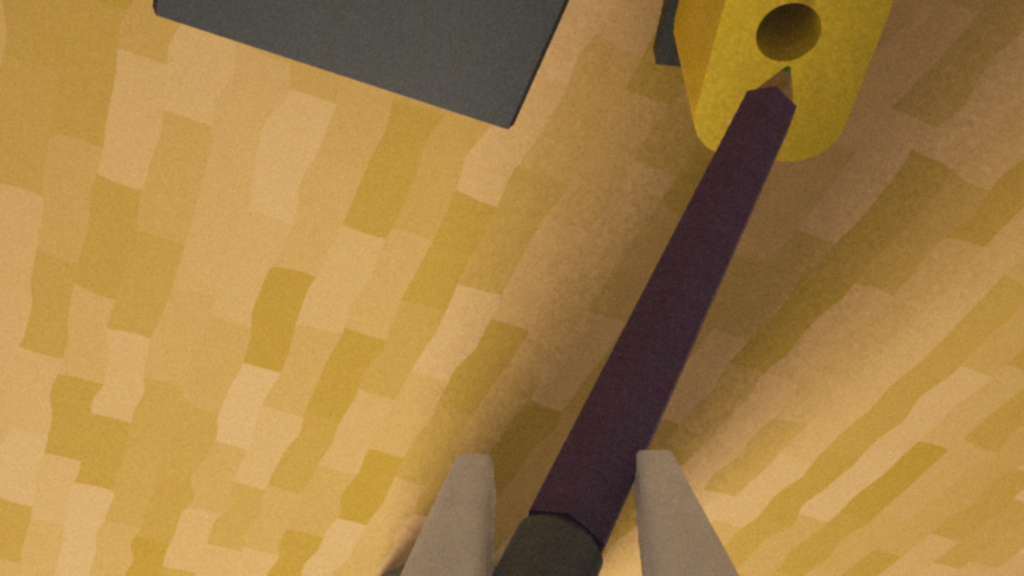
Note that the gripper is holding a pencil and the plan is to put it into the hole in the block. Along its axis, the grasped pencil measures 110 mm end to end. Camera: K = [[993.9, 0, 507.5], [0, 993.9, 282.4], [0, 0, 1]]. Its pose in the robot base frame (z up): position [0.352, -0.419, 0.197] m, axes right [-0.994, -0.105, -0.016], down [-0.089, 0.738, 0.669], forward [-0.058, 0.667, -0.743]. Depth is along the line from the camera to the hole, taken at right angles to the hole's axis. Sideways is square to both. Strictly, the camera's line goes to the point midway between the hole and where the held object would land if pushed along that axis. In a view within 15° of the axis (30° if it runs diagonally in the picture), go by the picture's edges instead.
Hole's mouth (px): [788, 32]
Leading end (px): [788, 68]
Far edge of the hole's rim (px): [798, 58]
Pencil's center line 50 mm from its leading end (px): [702, 246]
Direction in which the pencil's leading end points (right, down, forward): [0.41, -0.62, 0.67]
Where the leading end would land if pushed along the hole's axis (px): [779, 45]
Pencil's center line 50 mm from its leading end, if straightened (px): [863, 265]
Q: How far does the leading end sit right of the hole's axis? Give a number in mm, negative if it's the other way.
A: -2
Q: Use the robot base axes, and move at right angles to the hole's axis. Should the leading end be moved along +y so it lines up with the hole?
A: No
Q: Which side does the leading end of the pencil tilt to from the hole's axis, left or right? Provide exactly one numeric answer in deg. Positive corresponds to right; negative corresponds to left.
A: 20.9
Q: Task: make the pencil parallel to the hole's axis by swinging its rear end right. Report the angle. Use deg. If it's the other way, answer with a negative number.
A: 20.9
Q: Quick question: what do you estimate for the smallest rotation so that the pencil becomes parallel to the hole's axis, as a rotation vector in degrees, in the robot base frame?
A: [3, -23, 0]
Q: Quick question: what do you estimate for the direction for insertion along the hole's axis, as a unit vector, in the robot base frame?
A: [0.00, 0.00, -1.00]
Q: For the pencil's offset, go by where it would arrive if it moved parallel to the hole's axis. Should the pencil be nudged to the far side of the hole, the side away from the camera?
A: No
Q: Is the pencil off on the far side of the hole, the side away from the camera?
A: Yes
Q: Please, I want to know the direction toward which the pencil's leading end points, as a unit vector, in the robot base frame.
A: [-0.40, -0.05, -0.92]
